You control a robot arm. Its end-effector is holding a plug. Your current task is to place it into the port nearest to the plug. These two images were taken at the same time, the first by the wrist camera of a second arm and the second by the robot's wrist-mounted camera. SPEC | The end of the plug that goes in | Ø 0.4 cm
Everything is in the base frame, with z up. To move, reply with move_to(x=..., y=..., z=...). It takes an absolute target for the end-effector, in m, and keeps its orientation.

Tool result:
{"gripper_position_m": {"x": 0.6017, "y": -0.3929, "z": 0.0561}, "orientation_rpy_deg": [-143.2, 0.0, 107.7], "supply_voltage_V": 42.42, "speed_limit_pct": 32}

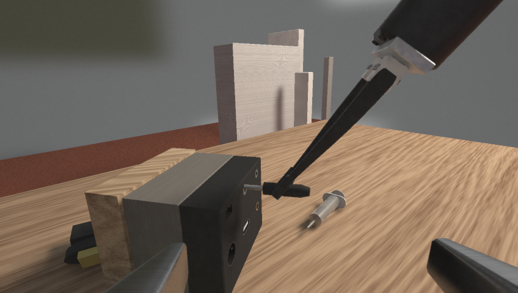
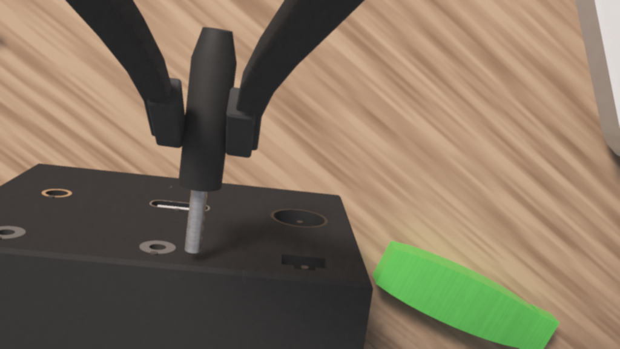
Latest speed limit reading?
32%
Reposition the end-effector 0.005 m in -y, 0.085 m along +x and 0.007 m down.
move_to(x=0.6867, y=-0.3979, z=0.0491)
